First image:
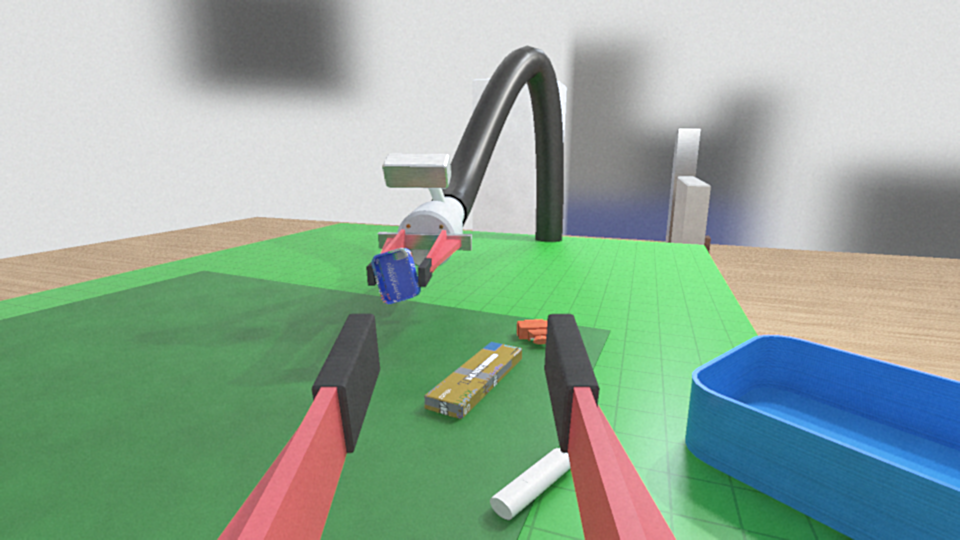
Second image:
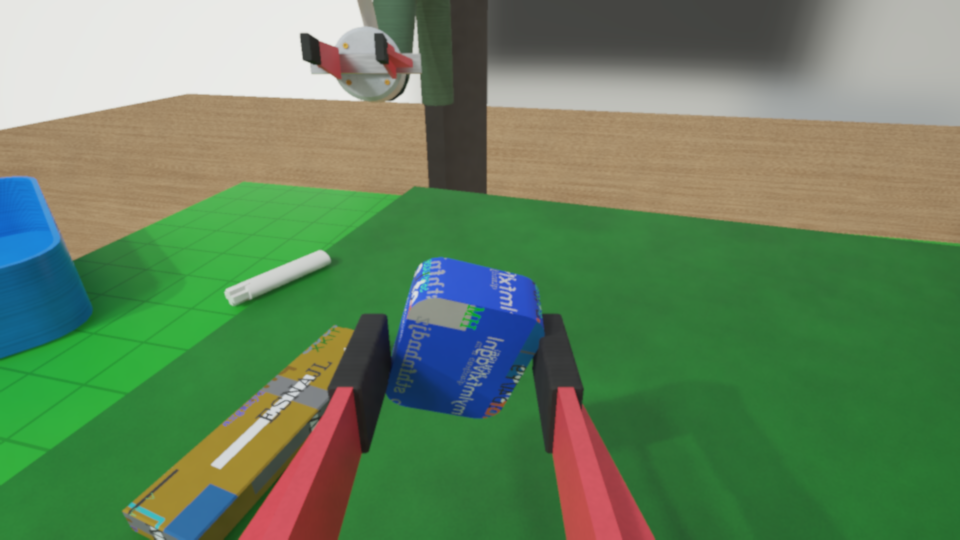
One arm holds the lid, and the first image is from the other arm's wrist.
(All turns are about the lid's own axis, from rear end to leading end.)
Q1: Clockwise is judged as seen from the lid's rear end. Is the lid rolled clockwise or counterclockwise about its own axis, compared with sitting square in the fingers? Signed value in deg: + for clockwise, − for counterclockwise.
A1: 17

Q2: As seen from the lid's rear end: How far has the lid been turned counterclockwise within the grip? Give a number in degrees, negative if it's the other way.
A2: -17

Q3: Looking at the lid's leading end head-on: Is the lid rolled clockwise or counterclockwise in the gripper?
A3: Counterclockwise

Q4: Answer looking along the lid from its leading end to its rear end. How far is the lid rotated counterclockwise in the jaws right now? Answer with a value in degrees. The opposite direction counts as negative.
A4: 17
